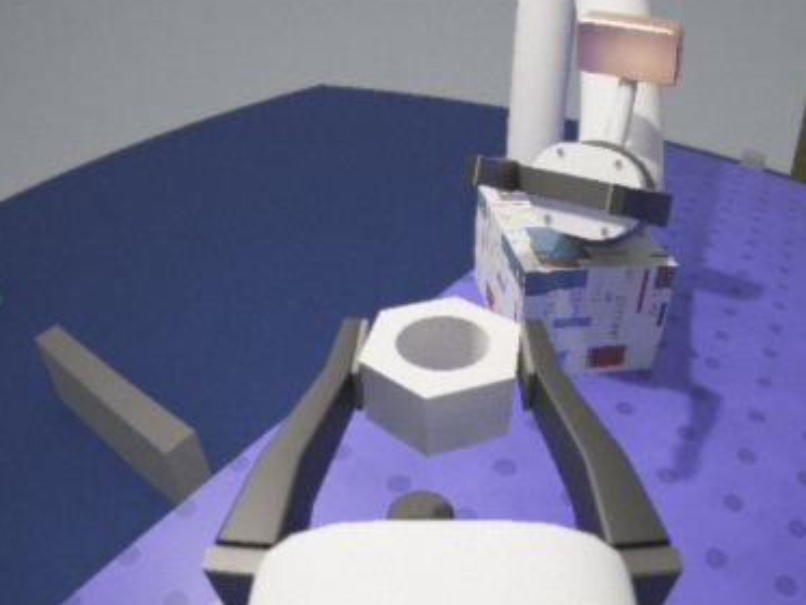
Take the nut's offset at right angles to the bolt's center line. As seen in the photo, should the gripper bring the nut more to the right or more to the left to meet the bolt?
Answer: It should bring it more to the left.
